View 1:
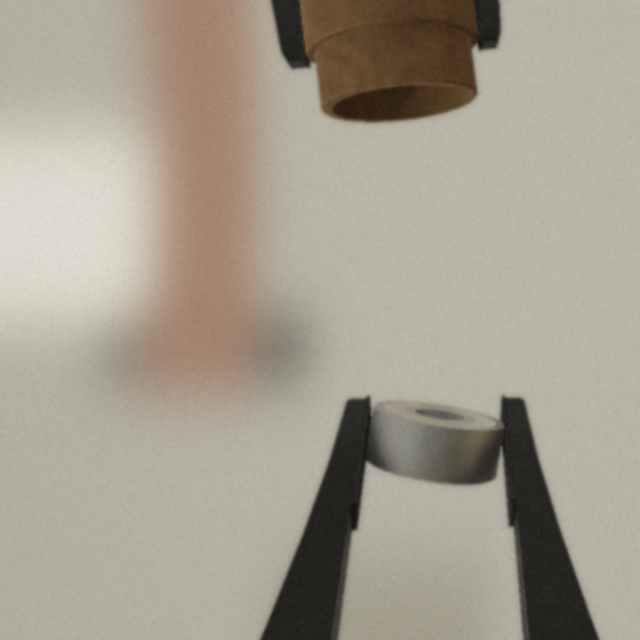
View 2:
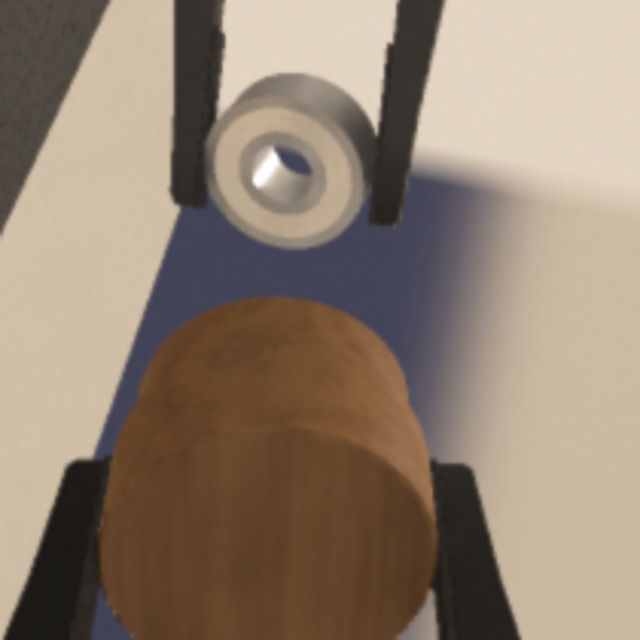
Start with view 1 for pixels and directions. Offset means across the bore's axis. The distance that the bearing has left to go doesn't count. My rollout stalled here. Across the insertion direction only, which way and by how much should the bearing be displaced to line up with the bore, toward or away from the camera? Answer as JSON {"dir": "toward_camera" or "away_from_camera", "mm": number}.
{"dir": "toward_camera", "mm": 2.7}
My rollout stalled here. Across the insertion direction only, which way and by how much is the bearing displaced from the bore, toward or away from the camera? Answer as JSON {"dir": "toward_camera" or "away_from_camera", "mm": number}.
{"dir": "away_from_camera", "mm": 2.7}
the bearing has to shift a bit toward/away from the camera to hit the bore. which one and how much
toward, 2.7 mm
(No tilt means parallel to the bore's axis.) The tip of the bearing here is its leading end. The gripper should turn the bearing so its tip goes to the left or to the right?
So the tip goes to the left.
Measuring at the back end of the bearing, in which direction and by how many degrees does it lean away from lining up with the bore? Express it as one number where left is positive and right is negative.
+17°
